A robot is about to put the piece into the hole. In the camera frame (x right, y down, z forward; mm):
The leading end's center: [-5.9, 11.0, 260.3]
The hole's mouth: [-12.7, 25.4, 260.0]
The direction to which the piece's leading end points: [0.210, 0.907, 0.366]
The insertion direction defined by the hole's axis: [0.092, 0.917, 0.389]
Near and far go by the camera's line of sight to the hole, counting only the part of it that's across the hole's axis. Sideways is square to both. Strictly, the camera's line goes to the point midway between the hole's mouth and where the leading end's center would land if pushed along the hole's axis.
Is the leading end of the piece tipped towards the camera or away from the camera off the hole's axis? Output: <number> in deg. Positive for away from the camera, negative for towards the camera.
-2

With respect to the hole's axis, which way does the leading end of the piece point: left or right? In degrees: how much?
right, 7 deg

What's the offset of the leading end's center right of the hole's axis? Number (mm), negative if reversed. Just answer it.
8.5

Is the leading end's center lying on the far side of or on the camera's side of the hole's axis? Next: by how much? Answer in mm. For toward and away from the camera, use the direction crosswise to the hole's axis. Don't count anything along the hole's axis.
far side, 5.2 mm
